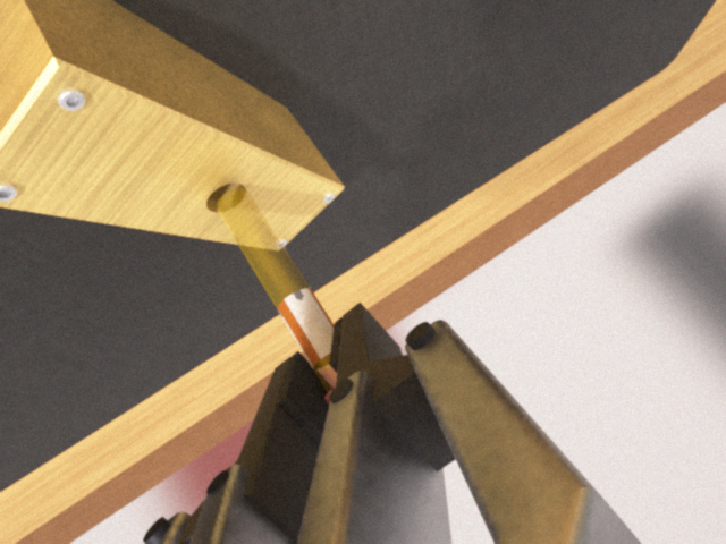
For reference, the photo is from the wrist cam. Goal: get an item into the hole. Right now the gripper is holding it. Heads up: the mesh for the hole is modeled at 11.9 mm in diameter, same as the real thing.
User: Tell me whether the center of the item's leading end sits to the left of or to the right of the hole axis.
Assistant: Right
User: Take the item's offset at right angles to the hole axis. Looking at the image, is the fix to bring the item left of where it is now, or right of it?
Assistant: The fix is to bring it left.
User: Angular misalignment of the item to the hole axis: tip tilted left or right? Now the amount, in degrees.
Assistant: 0 degrees
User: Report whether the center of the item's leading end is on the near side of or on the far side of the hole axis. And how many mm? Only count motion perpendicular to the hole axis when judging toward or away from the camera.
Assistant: 0 mm
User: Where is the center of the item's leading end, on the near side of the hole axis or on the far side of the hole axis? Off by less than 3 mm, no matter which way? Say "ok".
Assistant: ok
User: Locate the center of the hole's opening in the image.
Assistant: [226, 198]
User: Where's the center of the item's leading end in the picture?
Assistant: [232, 199]
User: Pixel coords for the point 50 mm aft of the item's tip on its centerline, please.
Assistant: [325, 348]
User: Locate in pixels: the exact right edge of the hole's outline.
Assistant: [245, 187]
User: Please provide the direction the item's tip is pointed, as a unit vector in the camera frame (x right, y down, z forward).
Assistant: [-0.54, -0.77, 0.33]
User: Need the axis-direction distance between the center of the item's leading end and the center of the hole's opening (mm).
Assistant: 2 mm
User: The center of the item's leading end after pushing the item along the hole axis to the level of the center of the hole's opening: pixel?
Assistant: [229, 195]
